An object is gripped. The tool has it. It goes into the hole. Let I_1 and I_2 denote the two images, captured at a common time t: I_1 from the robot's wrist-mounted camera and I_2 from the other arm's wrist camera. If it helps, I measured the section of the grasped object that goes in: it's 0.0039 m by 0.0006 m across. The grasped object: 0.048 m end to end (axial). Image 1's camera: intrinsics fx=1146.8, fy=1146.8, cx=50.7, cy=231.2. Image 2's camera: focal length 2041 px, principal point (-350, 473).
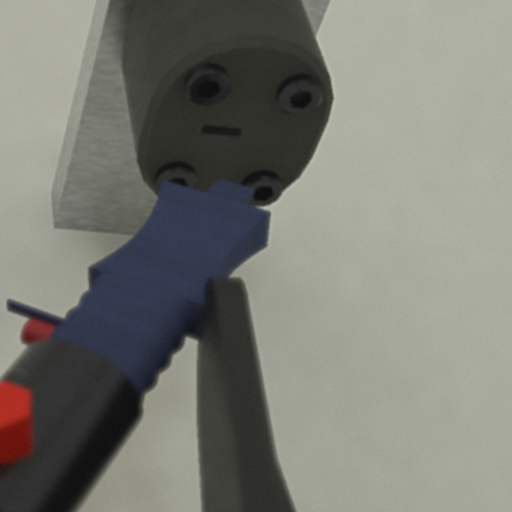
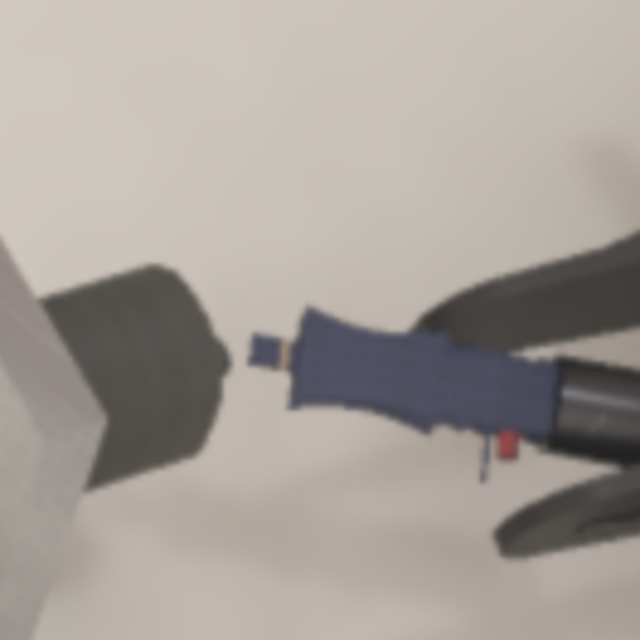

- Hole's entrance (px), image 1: (221, 132)
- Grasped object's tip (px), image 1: (235, 186)
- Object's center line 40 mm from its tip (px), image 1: (24, 459)
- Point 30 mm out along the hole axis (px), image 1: (279, 359)
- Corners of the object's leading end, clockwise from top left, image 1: (217, 178), (254, 188), (253, 194), (217, 183)
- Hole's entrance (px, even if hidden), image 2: (182, 370)
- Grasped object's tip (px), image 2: (249, 348)
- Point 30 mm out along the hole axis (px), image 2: (423, 294)
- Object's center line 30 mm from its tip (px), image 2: (534, 400)
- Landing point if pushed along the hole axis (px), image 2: (182, 369)
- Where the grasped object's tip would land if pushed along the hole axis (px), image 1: (222, 132)

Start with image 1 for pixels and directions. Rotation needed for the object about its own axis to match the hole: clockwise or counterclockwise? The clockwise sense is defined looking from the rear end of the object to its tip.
Clockwise

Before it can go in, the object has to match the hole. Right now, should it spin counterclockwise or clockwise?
clockwise

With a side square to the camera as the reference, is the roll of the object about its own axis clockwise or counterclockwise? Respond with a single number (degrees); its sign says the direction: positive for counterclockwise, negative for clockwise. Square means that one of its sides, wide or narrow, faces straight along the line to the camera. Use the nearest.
26.4

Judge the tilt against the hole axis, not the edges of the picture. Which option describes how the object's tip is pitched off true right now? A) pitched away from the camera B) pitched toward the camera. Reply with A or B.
A

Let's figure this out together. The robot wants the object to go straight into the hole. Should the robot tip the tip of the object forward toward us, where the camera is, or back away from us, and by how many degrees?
Forward toward us, 16.9 degrees.

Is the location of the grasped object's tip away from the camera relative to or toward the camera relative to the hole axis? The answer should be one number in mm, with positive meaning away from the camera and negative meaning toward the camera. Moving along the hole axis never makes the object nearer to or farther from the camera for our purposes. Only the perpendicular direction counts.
0.0

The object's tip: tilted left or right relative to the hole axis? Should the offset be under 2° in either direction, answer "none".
Right

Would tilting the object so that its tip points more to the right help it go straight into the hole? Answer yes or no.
no
